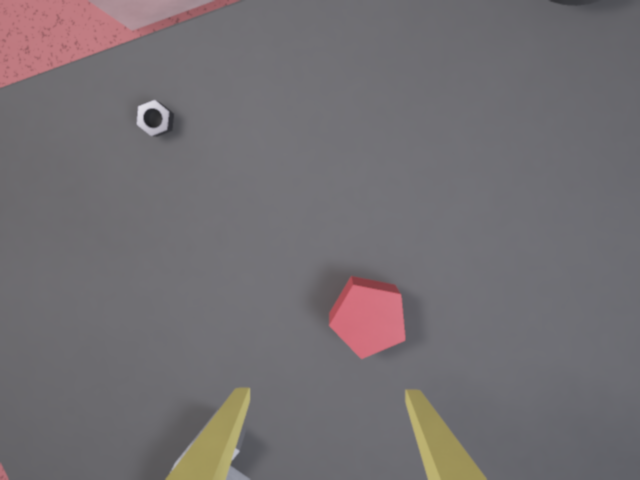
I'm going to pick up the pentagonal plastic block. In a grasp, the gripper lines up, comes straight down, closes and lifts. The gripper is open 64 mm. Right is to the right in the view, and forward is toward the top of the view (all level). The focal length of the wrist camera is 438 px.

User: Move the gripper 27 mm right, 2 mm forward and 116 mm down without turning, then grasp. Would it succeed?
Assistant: Yes
